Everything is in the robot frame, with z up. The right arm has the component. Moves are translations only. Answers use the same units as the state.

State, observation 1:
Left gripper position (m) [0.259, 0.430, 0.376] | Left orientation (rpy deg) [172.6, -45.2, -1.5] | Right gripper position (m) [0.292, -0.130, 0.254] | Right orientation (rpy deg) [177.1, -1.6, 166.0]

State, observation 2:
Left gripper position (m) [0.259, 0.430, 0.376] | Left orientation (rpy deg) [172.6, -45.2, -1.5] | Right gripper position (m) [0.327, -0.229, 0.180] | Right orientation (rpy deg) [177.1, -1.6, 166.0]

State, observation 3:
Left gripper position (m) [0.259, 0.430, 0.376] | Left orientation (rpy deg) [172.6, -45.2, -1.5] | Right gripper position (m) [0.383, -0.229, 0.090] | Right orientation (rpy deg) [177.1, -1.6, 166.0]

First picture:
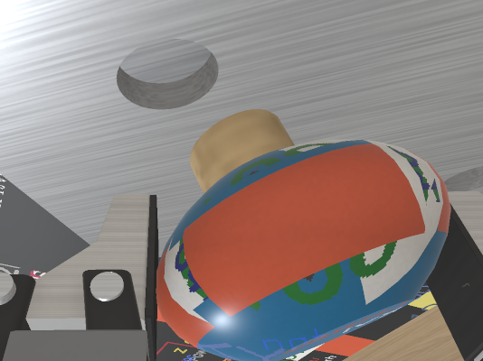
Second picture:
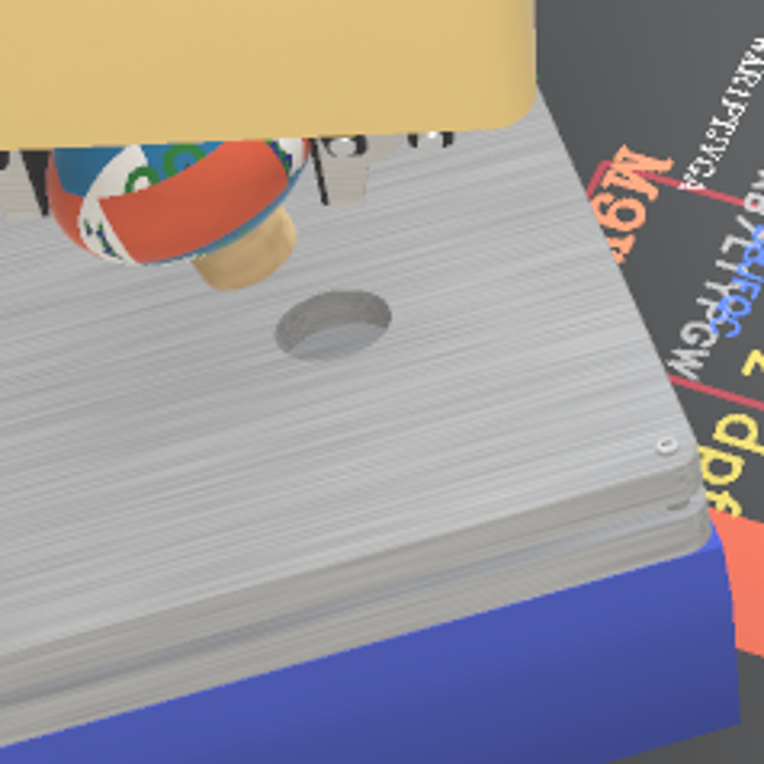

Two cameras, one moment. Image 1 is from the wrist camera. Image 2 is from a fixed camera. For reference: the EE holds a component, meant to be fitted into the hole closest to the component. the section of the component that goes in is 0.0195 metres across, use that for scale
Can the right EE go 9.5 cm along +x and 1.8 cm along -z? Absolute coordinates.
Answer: [0.478, -0.229, 0.072]
